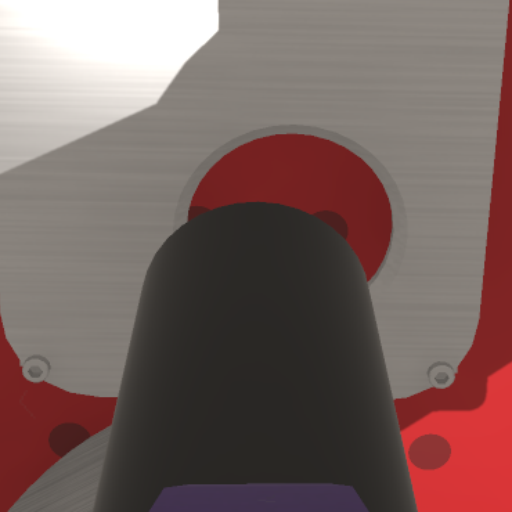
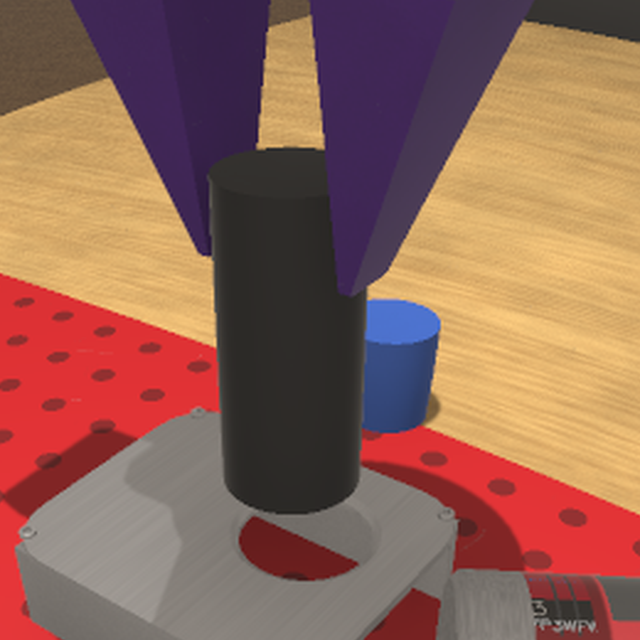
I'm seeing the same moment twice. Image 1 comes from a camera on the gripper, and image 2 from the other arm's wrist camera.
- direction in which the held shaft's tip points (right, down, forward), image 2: [0.01, 0.75, 0.67]
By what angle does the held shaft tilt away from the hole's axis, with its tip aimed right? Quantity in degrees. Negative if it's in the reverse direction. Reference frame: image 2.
0
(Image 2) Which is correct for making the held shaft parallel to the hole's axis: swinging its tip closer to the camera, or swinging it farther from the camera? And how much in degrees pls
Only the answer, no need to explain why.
0°
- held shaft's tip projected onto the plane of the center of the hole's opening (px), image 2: (291, 542)
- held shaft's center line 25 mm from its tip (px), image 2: (291, 376)
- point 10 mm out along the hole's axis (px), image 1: (292, 268)
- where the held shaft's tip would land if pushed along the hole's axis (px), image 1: (255, 232)
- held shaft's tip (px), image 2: (291, 473)
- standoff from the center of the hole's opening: 20.2 mm
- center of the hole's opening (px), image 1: (290, 234)
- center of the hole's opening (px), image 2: (305, 531)
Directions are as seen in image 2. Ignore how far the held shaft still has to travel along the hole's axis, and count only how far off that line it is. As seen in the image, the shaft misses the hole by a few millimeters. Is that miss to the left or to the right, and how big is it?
To the left, 3.3 mm
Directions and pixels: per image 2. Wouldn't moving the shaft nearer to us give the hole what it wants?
No
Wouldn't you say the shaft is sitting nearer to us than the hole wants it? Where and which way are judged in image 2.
Yes
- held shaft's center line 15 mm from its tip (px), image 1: (255, 378)
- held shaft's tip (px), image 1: (255, 306)
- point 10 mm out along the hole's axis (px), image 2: (306, 498)
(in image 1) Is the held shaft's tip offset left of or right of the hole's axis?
left
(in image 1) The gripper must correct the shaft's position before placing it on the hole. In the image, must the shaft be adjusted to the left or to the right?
To the right
